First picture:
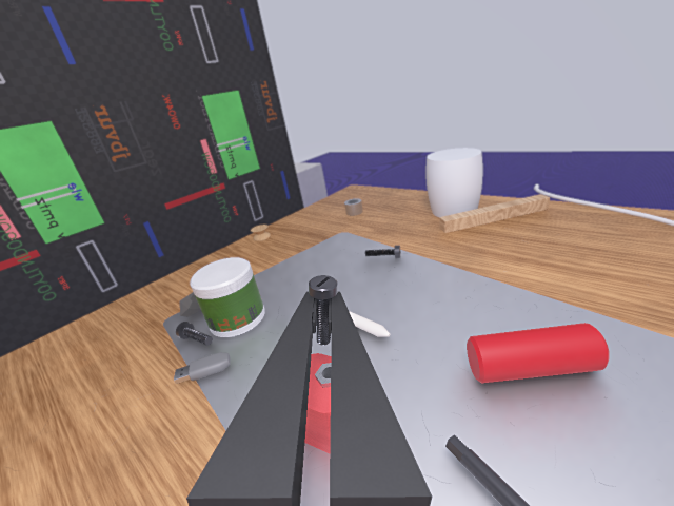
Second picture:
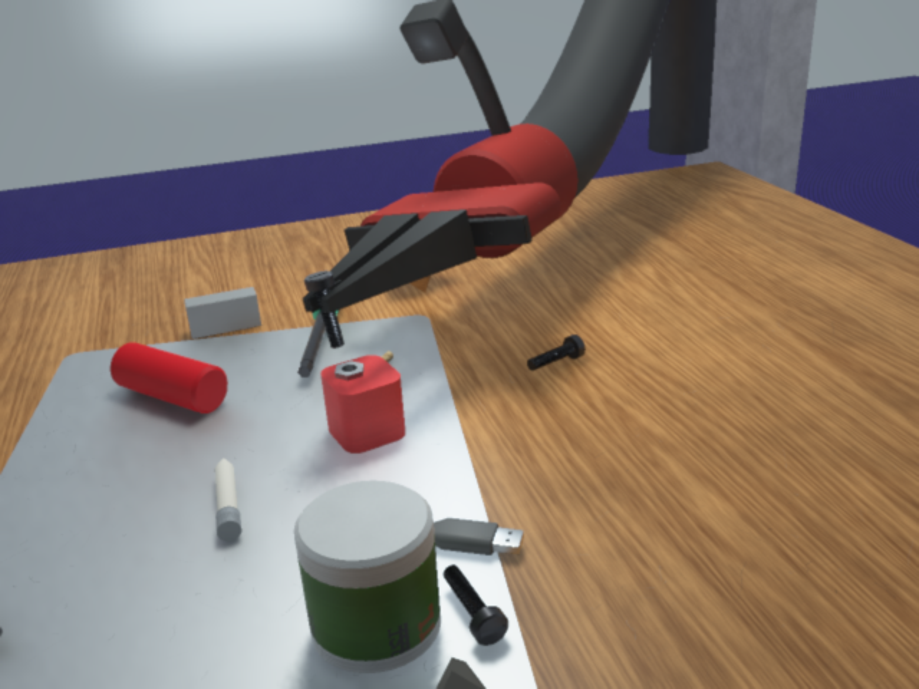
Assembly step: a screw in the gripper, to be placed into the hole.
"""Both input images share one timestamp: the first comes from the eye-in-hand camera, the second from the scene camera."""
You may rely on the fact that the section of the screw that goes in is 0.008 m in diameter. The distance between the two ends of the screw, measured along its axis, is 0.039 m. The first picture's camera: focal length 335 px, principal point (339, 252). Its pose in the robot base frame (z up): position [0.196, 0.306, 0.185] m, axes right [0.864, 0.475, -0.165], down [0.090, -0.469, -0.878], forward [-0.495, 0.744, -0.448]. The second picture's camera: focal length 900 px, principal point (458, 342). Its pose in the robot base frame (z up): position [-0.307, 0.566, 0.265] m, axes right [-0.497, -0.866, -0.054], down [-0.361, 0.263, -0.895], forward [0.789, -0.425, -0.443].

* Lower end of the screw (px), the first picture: (323, 340)
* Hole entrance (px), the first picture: (329, 372)
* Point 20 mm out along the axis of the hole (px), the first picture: (322, 346)
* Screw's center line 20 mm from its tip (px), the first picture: (323, 312)
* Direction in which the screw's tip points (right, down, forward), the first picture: [-0.02, 0.89, 0.45]
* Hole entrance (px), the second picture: (349, 368)
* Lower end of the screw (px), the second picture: (337, 345)
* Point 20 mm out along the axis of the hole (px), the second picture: (345, 334)
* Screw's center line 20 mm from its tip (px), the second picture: (327, 310)
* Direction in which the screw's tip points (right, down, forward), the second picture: [0.21, 0.91, 0.35]
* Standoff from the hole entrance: 17 mm
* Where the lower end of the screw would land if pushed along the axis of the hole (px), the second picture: (341, 374)
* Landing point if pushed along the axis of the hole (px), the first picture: (328, 362)
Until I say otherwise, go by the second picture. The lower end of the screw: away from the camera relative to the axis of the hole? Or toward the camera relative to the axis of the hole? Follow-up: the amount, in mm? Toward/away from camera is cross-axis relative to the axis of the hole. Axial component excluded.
6 mm toward
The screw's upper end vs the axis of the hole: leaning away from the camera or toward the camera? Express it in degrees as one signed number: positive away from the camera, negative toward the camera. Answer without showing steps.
7
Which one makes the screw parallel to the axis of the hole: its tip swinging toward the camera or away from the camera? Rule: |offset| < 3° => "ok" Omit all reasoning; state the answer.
Away
